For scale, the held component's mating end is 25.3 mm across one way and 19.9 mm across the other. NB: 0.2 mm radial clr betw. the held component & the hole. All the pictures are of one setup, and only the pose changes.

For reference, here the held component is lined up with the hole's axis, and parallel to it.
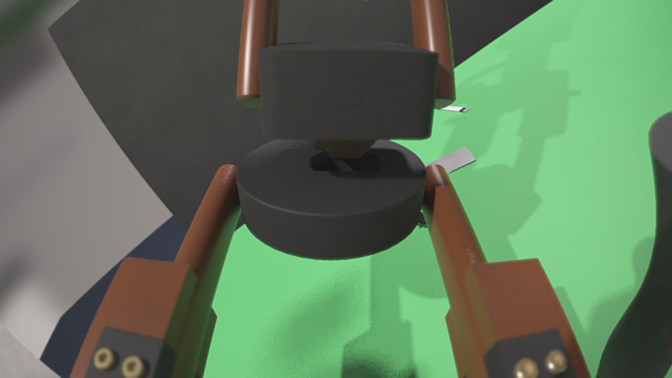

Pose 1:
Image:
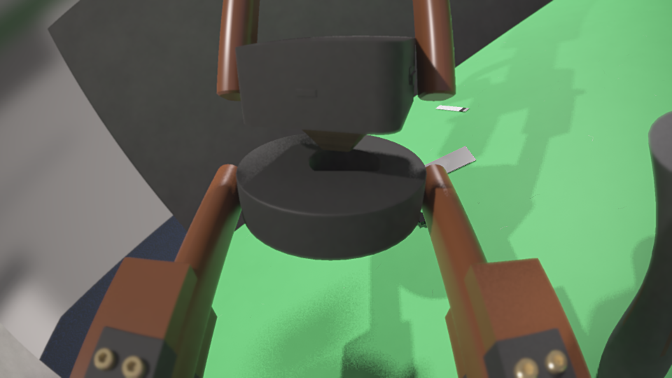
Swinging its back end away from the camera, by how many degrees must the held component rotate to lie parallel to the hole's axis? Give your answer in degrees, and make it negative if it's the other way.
0
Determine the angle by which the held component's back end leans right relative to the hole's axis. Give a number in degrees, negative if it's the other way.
-2
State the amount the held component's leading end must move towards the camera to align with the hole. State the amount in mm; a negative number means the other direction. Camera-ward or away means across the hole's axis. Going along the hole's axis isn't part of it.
1.3
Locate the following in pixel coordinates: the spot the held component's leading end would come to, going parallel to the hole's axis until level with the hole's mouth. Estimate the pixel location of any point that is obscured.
(337, 160)

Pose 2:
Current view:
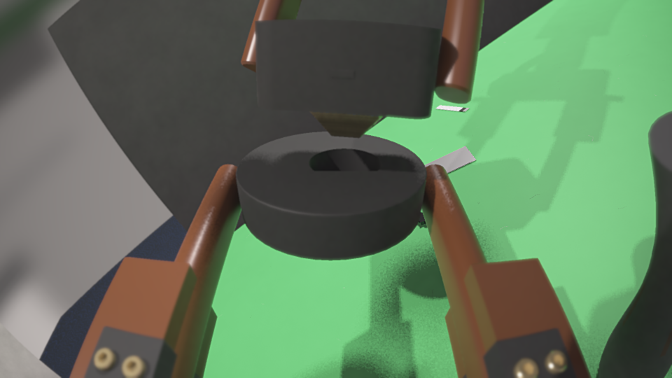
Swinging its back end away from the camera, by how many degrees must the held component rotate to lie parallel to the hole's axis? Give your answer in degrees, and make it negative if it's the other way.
1
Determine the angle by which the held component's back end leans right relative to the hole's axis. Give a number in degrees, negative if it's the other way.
2
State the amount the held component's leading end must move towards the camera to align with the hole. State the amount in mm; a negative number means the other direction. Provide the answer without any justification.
-0.1
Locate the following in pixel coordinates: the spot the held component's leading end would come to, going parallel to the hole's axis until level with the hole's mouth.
(345, 162)

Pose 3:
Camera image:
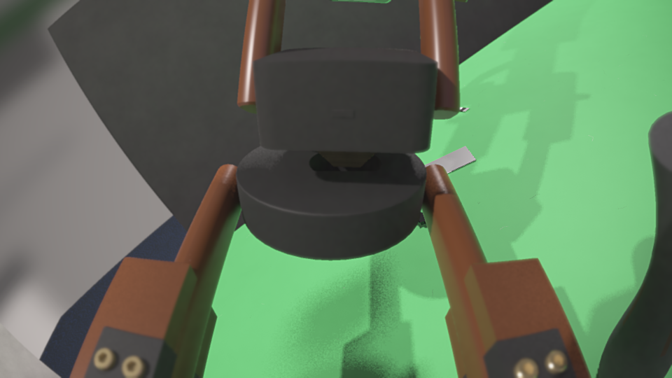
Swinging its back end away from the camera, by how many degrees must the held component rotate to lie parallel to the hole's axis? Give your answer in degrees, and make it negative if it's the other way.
0
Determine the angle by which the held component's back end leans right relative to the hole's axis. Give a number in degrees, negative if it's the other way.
-1
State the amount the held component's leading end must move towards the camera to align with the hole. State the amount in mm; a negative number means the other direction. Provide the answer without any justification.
-2.2
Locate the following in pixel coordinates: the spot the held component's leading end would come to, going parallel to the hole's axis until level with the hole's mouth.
(347, 164)

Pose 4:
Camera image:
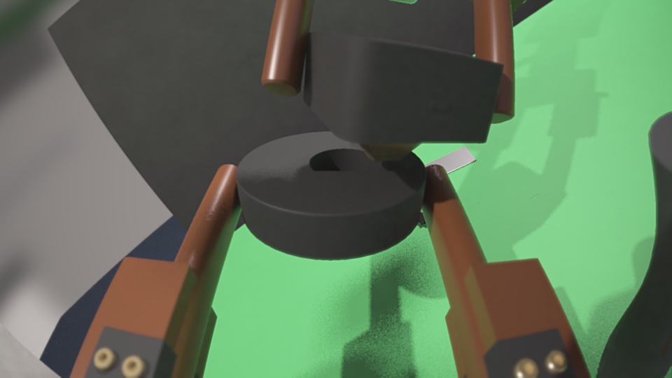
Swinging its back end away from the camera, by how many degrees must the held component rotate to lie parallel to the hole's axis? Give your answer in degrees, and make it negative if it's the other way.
-1
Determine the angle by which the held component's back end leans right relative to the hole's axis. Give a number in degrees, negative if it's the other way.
5
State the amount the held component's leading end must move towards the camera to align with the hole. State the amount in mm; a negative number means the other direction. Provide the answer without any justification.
-4.7
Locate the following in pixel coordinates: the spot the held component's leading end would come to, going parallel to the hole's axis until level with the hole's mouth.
(382, 169)

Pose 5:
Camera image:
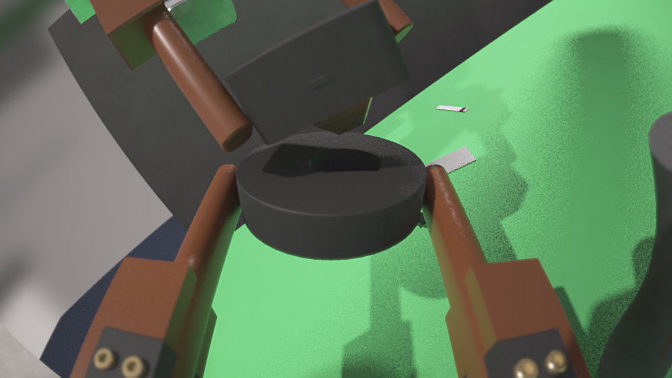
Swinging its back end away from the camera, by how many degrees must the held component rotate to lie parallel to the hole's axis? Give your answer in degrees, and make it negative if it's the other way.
5
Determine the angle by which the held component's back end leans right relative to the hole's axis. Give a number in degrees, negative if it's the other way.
-26
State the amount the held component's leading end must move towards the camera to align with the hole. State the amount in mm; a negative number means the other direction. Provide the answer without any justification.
6.8
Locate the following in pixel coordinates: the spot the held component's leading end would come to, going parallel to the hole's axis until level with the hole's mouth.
(350, 154)

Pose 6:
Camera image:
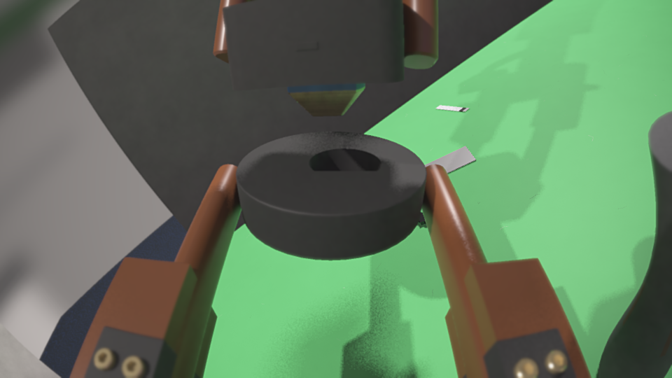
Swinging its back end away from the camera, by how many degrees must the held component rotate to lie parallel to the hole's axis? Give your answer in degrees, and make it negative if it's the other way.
0
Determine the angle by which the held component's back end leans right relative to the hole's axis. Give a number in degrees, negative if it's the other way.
-4
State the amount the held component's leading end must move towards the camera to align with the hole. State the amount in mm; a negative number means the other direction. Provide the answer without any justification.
1.4
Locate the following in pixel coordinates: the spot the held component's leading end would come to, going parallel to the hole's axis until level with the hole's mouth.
(328, 160)

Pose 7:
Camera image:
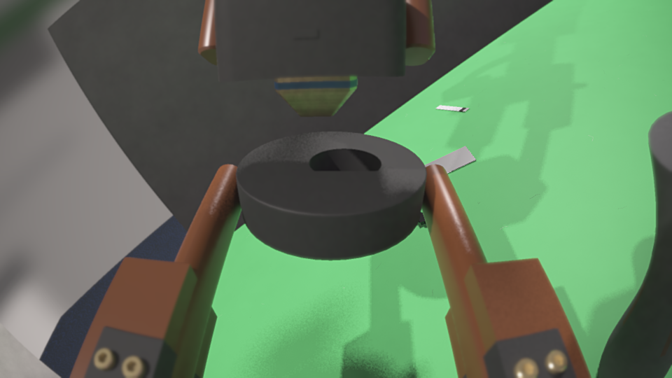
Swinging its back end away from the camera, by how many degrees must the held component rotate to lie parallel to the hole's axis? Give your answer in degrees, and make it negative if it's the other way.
-3
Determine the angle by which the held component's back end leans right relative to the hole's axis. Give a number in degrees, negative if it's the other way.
-1
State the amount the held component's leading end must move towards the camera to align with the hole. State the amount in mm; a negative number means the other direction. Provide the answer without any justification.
-4.9
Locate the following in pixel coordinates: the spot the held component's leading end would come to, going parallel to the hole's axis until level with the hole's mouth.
(318, 168)
